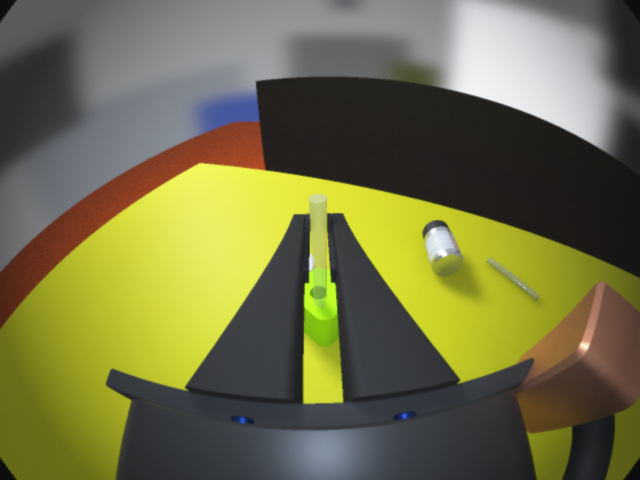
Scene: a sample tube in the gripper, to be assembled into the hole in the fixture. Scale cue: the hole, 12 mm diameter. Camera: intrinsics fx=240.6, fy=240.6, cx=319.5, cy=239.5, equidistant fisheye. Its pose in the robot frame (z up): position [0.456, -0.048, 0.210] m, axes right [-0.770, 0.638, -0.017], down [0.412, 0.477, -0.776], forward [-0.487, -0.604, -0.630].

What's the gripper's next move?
Shift the sample tube 10.9 mm further from the camera. Then push it straight in.
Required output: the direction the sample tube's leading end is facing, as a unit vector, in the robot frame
[0.00, 0.00, -1.00]
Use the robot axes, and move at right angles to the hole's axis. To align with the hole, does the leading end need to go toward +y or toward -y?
-y
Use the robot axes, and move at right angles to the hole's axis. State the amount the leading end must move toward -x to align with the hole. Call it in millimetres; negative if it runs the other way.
+5.8
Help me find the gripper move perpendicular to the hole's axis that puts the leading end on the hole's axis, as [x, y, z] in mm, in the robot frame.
[-5.8, -9.3, 0.0]
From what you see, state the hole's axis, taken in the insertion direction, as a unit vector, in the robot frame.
[0.00, 0.00, -1.00]
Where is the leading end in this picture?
(320, 303)
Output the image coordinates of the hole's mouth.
(318, 292)
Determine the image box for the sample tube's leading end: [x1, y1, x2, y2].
[314, 298, 326, 307]
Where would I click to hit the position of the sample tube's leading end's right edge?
(326, 303)
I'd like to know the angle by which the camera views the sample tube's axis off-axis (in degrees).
36 degrees
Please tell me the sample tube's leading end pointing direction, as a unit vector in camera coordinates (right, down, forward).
[0.02, 0.78, 0.63]
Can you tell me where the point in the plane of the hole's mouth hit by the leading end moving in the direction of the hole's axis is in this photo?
(320, 305)
